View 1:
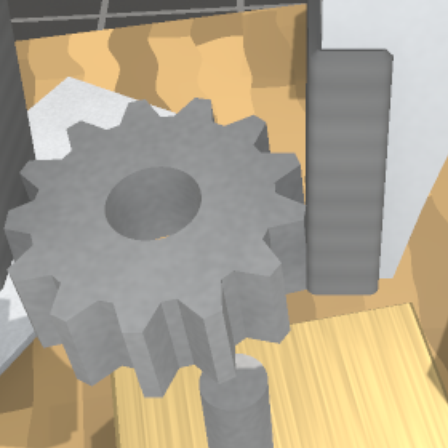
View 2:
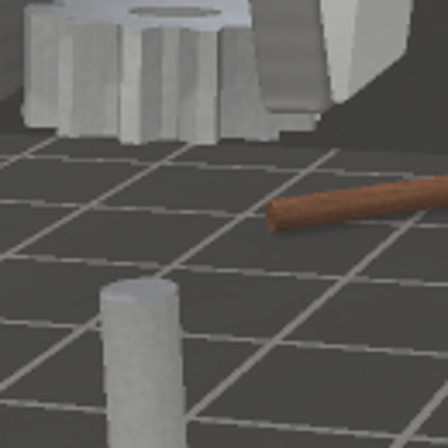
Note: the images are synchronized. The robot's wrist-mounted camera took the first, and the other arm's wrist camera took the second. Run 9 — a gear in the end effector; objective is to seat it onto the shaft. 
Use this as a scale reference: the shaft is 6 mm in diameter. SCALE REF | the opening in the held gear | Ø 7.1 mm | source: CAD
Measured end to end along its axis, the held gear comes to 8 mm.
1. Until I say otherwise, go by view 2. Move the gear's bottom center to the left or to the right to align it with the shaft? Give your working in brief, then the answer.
Bottom at (172, 118), shaft at (138, 289)
Gap along the axis ≈ 13.8 mm
Pushed straight on, it lands at (182, 295)
Its miss has a component of 42.9 px to the right
Scale that way ≈ 13.15 px/mm
Offset = 42.9 / 13.15 = 3.3 mm
So: Left

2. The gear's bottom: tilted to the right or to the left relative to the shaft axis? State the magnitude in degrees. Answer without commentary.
Left, 5°

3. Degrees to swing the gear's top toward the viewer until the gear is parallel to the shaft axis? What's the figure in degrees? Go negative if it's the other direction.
4
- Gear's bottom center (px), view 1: (170, 270)
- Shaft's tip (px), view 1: (233, 381)
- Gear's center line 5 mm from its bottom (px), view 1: (160, 229)
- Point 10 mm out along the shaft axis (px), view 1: (224, 304)
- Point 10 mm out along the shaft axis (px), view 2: (131, 164)
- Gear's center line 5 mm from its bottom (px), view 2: (173, 53)
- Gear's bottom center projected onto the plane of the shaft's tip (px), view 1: (188, 378)

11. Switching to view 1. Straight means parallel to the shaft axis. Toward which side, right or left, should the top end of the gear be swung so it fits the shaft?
right

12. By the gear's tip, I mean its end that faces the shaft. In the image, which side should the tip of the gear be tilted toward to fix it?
Left
